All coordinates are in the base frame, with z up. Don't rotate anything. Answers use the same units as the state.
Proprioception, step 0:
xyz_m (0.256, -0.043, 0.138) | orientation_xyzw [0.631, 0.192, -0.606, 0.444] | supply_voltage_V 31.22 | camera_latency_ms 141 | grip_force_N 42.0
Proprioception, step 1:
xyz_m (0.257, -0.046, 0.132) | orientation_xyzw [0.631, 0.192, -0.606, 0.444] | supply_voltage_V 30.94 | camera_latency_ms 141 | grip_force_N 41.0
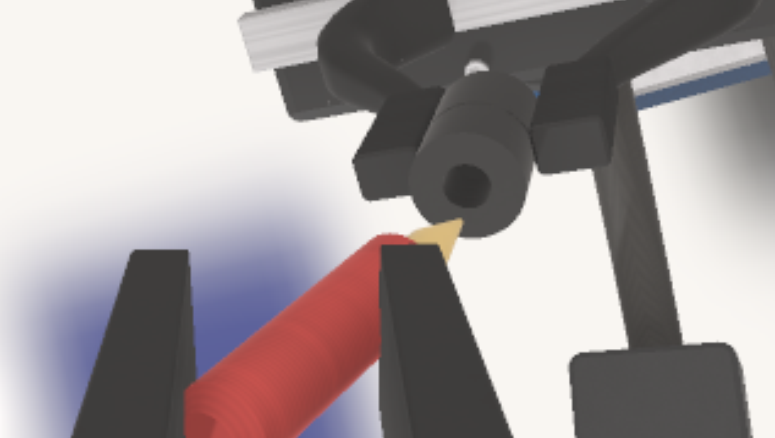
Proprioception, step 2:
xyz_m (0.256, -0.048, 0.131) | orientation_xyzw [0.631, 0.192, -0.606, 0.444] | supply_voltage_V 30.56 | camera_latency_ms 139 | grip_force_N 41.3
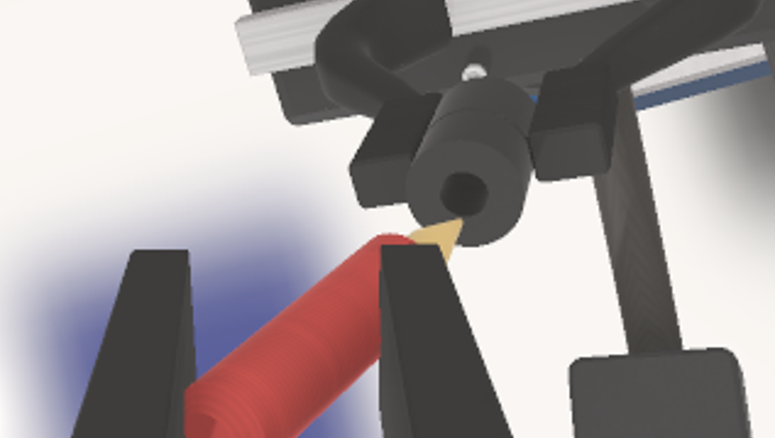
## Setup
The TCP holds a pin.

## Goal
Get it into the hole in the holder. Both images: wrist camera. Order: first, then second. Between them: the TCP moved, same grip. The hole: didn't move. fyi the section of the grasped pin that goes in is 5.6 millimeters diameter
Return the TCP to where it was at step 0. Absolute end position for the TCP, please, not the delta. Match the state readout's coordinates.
(0.256, -0.043, 0.138)
